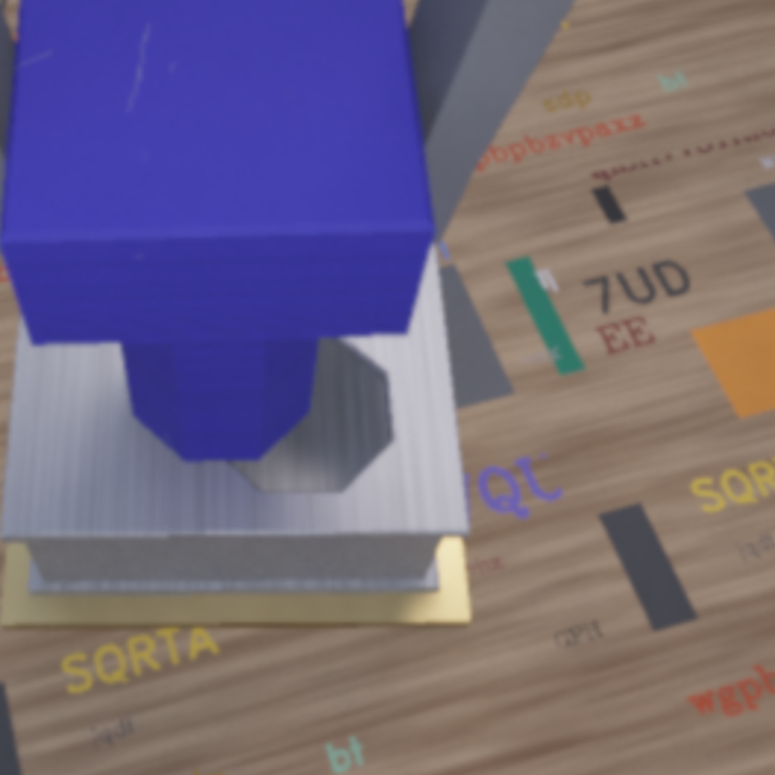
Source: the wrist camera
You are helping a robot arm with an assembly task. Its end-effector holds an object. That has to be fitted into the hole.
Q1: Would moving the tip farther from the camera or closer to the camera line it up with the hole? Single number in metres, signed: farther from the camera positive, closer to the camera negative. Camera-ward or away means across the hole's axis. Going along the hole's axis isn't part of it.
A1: -0.0048
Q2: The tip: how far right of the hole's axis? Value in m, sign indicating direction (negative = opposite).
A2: -0.0168
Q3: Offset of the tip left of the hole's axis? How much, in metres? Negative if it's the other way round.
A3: 0.0168
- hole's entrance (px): [298, 407]
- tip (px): [220, 381]
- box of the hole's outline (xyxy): [209, 330, 390, 490]
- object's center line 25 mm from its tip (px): [218, 319]
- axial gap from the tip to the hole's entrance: 0.0012 m
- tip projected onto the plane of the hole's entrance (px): [220, 383]
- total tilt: 0.0°
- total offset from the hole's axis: 0.0175 m
